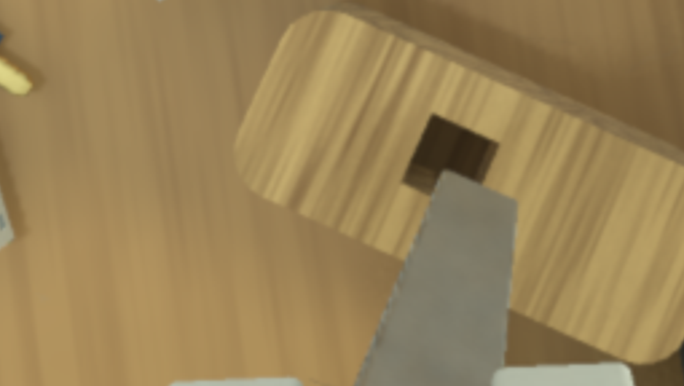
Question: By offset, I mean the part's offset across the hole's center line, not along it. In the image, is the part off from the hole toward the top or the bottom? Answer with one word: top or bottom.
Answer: bottom
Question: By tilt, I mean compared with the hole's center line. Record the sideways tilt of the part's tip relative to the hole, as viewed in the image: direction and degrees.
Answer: Right, 3°
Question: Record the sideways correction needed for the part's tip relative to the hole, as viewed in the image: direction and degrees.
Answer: Left, 3°
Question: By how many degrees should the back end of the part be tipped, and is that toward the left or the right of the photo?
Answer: 3°, toward the right.
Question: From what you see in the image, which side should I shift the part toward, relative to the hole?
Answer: The left
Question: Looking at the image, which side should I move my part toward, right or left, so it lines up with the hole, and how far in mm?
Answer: Left, 2.3 mm
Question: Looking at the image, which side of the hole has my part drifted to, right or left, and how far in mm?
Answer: Right, 2.3 mm
